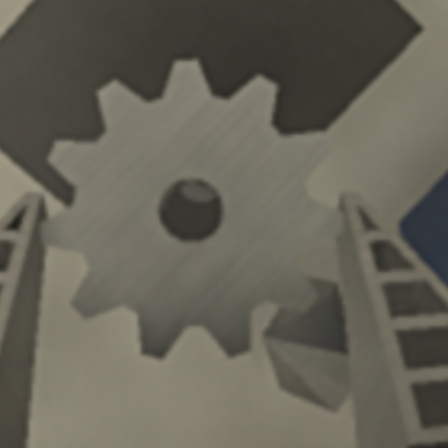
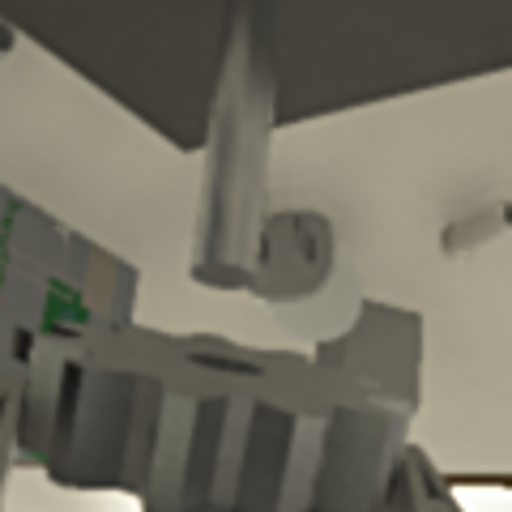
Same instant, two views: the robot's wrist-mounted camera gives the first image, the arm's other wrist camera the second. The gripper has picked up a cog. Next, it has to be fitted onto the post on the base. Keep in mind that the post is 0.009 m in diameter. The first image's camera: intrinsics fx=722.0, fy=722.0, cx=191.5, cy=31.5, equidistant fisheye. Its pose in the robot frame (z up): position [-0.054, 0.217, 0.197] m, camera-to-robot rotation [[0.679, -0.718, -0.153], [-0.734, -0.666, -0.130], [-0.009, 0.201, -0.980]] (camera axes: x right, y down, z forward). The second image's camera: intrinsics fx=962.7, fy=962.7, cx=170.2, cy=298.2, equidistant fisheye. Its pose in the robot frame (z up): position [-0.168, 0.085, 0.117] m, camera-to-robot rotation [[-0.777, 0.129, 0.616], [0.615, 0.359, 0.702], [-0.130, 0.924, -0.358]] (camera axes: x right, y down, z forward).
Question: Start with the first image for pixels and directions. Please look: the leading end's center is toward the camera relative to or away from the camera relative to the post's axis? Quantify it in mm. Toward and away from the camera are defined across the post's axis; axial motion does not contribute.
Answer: Away, 1.0 mm

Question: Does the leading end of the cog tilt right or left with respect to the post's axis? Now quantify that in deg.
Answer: Right, 1°

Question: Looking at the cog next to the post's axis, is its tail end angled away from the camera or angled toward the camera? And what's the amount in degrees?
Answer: Toward, 28°

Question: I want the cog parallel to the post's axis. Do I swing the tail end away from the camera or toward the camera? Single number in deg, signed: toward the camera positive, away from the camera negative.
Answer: -28

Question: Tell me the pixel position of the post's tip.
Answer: (201, 180)

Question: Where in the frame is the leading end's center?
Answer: (192, 212)

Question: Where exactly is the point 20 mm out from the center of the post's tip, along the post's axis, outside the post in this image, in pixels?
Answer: (201, 227)

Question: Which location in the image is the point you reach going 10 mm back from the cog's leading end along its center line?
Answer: (191, 211)

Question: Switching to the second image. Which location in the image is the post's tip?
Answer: (222, 276)

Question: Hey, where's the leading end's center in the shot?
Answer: (225, 364)

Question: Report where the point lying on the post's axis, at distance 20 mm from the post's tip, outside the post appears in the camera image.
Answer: (205, 421)

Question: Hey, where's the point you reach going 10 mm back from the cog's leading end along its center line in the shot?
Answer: (211, 438)

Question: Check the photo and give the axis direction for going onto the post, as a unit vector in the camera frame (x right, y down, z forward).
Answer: [0.13, -0.92, 0.36]

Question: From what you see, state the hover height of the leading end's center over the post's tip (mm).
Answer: 12.3 mm

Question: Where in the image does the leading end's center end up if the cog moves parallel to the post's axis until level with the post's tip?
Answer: (235, 276)

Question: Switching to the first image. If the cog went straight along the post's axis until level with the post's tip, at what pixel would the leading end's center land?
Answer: (193, 185)

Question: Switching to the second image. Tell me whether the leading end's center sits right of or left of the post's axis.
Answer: Right

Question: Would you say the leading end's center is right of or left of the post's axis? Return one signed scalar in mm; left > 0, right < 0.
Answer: -1.7

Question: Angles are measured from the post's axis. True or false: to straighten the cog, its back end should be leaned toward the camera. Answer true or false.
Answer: true

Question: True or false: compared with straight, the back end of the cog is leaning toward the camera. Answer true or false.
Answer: false
